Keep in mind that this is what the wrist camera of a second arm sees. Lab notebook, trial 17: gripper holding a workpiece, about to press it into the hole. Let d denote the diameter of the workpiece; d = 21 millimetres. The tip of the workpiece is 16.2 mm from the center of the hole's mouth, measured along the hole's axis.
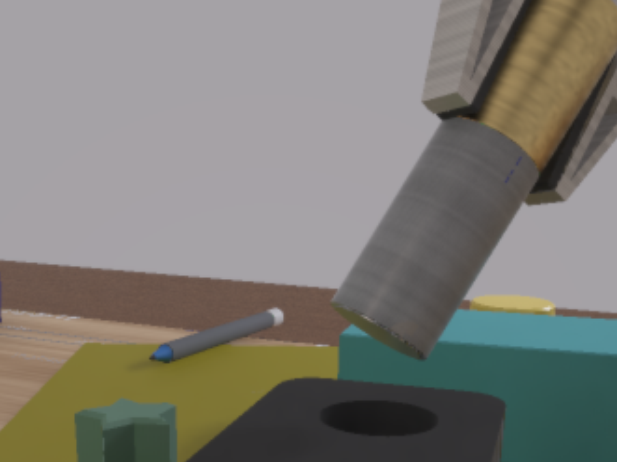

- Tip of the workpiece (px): [377, 332]
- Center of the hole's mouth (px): [378, 417]
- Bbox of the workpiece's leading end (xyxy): [329, 303, 425, 361]
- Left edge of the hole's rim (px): [318, 414]
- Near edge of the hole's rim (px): [377, 436]
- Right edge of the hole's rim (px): [439, 419]
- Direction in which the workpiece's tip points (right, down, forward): [-0.52, 0.85, 0.03]
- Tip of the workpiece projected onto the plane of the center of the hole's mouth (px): [373, 415]

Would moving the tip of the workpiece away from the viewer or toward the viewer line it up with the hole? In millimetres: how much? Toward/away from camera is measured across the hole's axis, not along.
1.0 mm toward

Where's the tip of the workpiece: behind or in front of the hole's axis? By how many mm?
1.0 mm behind

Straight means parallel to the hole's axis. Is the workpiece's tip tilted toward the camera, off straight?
Yes.

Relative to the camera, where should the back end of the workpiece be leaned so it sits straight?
Toward the camera

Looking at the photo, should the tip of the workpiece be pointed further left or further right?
It should be pointed further right.
